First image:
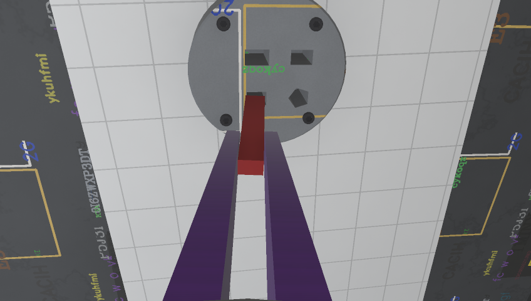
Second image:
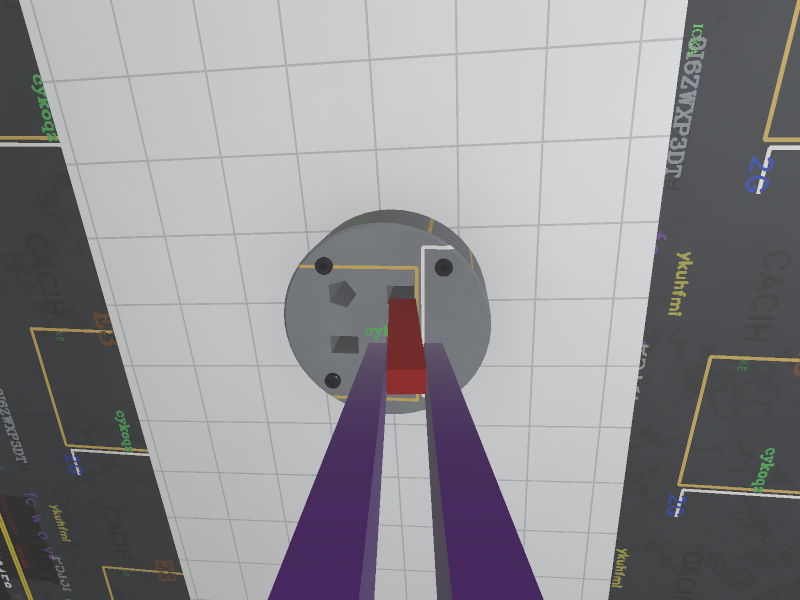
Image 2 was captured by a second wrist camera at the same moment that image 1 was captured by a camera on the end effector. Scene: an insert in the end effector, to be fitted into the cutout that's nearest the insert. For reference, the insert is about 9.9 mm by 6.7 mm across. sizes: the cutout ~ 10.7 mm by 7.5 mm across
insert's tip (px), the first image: [255, 101]
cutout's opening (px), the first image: [256, 98]
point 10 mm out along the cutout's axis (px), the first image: [258, 105]
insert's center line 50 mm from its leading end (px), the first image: [251, 152]
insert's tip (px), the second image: [402, 307]
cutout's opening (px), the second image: [400, 295]
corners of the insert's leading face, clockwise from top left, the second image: [389, 298], [415, 298], [415, 315], [389, 315]
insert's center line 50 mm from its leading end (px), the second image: [405, 363]
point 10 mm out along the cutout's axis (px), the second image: [397, 304]
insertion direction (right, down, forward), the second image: [0.09, -0.34, 0.94]
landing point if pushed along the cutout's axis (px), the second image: [404, 298]
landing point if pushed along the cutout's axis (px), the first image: [253, 96]
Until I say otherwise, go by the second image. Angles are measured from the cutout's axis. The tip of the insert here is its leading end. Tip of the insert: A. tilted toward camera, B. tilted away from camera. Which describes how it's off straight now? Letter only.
B
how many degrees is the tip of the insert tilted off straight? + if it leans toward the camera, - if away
-6°
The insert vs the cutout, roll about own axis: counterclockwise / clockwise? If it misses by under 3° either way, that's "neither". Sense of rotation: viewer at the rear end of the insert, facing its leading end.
neither
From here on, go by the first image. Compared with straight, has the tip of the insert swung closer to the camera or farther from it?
closer
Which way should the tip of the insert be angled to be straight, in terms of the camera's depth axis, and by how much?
Away from the camera, 2°
